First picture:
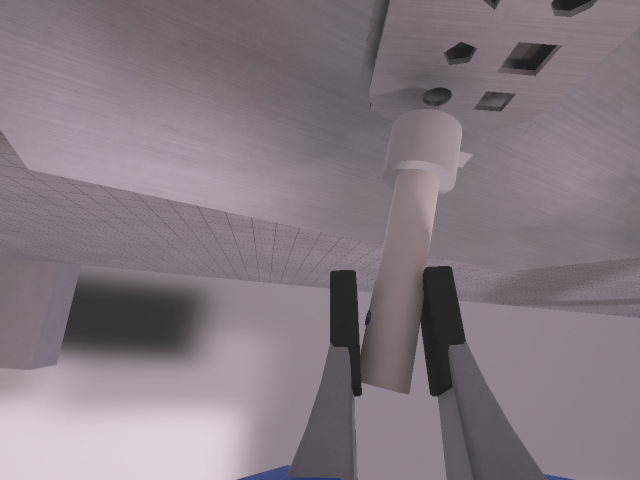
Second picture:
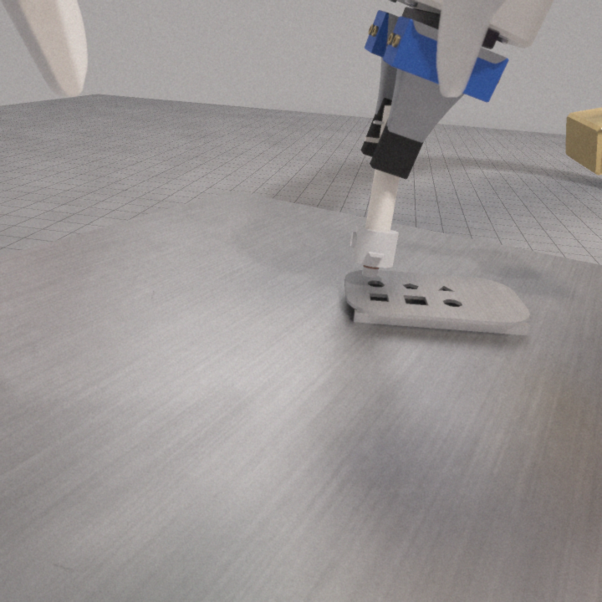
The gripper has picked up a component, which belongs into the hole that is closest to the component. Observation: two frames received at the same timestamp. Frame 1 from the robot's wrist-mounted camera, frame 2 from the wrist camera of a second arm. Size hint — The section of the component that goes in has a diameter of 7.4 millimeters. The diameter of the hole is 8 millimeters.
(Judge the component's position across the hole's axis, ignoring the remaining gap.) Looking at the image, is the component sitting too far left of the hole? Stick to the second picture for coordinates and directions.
Yes
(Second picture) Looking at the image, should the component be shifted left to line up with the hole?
No
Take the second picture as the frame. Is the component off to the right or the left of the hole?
It's off to the left.
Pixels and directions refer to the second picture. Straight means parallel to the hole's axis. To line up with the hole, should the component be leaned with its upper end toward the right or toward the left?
Its upper end should be leaned toward the left.
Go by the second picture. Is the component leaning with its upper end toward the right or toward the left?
Its upper end is leaning toward the right.
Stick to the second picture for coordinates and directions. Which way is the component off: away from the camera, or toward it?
away
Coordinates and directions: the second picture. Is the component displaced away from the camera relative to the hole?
Yes
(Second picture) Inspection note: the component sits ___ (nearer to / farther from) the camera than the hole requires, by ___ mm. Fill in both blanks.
Farther from, 1 mm
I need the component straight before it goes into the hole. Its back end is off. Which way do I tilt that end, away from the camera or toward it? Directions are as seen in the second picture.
Toward the camera.
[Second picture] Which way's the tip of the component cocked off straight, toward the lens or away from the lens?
Toward
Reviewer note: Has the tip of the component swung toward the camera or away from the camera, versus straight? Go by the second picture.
The tip has swung 10° toward the camera.
